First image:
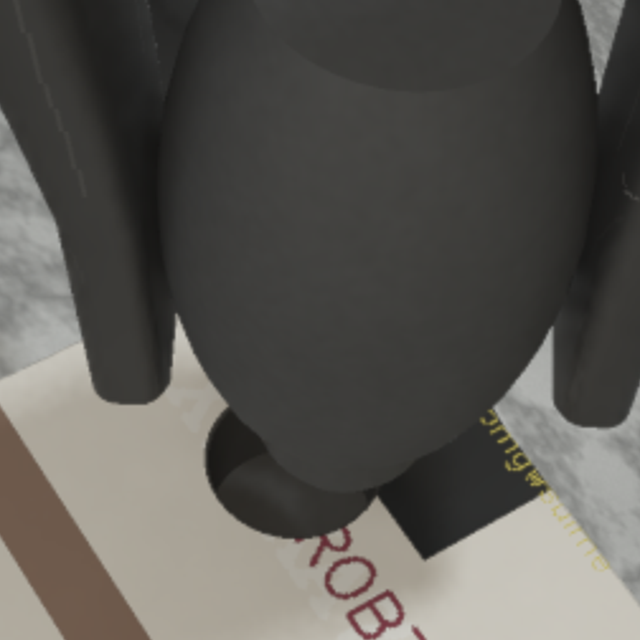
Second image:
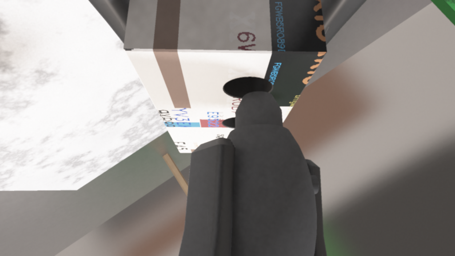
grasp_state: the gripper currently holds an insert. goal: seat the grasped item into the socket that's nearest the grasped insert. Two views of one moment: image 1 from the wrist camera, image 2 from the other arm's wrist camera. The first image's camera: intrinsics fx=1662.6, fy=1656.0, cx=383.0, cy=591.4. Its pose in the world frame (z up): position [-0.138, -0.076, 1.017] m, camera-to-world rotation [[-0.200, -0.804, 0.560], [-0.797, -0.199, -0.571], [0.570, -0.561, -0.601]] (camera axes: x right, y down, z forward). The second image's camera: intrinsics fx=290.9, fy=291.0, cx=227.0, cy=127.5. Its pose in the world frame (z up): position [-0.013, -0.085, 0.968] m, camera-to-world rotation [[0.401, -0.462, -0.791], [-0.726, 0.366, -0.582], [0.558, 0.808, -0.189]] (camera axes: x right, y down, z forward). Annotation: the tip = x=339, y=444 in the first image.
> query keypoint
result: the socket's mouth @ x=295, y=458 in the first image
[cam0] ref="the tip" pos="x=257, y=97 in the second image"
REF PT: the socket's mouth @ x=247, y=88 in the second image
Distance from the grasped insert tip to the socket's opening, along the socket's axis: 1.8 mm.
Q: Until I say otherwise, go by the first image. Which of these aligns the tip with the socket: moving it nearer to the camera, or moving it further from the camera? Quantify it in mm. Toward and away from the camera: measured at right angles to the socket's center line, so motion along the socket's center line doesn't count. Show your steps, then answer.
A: The first image: tip at x=339, y=444, socket at x=295, y=458
The second image: tip at x=257, y=97, socket at x=247, y=88
Let g be the gap along the axis, d the offset away from the first image's camera, and s the offset to the right in the first image
s ≈ 3.0 mm
In the first image it looks 1.2 mm out along the axis: 0.49 g + 0.87 d - 0.02 s = 1.2
In the second image it looks 2.3 mm out along the axis: 0.9 g - 0.32 d + 0.3 s = 2.3
Solving: g = 1.7 mm, d = 0.5 mm
So: Nearer, 0.5 mm
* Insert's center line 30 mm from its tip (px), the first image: x=378, y=161
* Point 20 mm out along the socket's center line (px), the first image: x=307, y=292
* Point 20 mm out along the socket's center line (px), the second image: x=249, y=168
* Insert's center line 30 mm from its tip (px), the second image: x=262, y=222
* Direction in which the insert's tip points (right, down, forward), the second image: [0.00, -0.95, 0.31]
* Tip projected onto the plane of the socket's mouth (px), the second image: x=257, y=91
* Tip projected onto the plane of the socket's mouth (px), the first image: x=338, y=457
